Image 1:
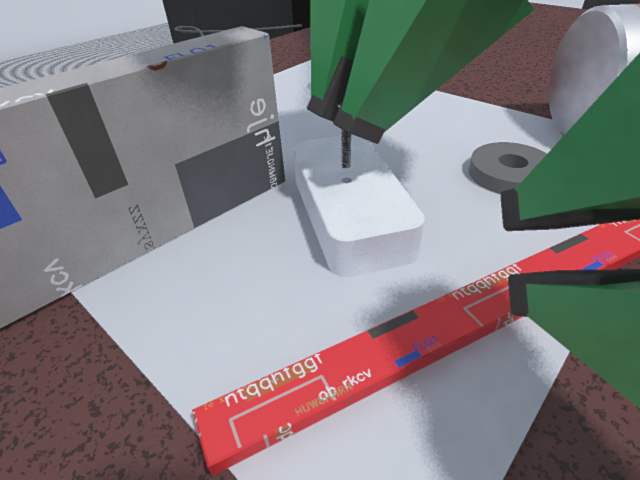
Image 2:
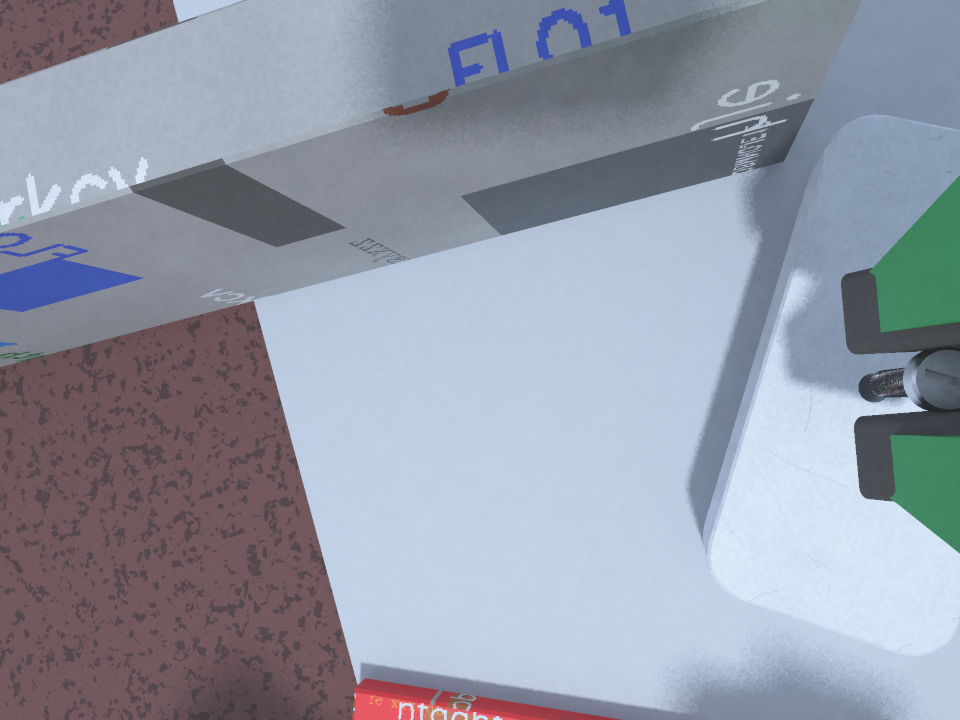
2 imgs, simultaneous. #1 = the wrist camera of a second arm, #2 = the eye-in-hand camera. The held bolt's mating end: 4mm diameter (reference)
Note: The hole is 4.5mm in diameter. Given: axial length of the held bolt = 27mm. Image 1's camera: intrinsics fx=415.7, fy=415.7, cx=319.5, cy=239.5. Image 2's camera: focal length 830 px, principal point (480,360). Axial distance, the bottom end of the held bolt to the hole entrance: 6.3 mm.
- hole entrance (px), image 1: (346,180)
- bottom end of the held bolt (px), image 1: (345,166)
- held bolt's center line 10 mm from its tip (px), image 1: (346,144)
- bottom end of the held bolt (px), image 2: (884,383)
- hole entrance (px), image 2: (874,387)
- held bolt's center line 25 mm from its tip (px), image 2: (942,379)
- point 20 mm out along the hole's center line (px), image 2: (911,386)
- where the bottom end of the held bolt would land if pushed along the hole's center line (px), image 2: (873,384)
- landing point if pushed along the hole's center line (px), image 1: (345,179)
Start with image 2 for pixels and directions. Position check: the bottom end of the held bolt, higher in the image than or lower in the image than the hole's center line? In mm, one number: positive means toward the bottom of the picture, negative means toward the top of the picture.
-1
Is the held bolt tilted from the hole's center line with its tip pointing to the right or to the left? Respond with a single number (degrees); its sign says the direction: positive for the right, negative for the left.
-1
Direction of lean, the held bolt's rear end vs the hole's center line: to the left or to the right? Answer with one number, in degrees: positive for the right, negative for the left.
+1
